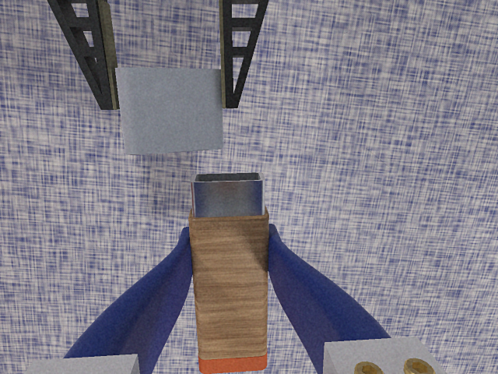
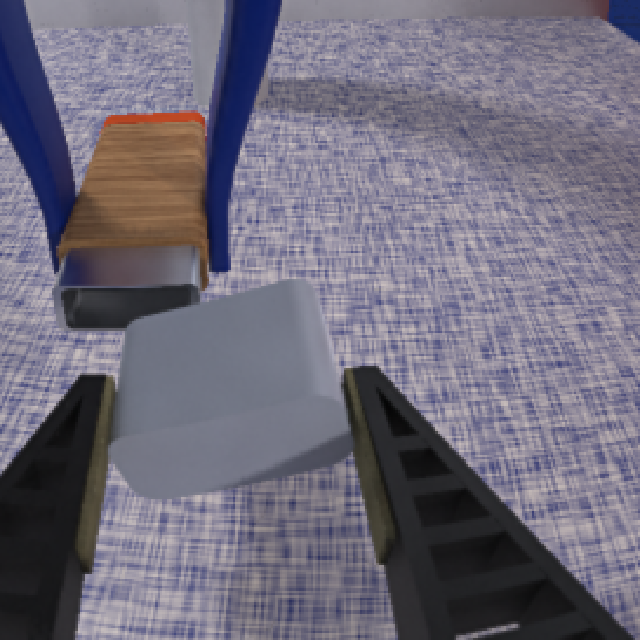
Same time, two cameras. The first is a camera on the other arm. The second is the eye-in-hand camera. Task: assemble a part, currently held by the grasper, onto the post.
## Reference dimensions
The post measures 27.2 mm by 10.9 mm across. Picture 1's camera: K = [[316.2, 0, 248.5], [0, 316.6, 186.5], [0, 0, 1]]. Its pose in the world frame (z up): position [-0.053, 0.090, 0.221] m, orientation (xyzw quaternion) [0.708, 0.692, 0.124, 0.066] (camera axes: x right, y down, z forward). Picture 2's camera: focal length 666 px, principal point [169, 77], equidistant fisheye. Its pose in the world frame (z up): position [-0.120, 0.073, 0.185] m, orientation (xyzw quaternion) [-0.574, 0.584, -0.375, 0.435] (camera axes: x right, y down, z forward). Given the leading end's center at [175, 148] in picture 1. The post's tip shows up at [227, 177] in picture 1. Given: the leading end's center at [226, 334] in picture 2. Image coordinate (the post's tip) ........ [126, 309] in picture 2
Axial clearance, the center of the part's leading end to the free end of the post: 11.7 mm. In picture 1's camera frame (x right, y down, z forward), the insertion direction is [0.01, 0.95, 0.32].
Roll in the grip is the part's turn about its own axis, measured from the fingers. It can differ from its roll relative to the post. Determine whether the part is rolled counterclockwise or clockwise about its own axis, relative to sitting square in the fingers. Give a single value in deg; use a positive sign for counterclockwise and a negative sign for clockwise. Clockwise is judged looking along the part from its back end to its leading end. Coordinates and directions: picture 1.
17
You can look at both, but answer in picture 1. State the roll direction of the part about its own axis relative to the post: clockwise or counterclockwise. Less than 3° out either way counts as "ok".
Counterclockwise
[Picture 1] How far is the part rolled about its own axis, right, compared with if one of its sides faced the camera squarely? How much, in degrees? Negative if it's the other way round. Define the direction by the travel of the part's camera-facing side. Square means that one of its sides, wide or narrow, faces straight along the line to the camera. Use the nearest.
7
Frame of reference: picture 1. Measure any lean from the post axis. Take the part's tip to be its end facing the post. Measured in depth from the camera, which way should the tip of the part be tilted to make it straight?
Away from the camera
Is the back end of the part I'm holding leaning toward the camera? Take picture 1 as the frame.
No.
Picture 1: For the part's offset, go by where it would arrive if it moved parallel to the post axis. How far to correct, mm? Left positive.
-18.2 mm
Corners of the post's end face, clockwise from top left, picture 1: [192, 173], [262, 172], [265, 180], [189, 182]
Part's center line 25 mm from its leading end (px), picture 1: [169, 72]
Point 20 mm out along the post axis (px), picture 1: [226, 122]
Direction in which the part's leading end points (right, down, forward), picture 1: [0.01, 0.96, 0.28]
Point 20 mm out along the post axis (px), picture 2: [114, 381]
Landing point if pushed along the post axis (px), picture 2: [224, 294]
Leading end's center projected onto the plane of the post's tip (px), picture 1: [177, 180]
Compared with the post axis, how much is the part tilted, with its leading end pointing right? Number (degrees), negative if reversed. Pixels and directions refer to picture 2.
0
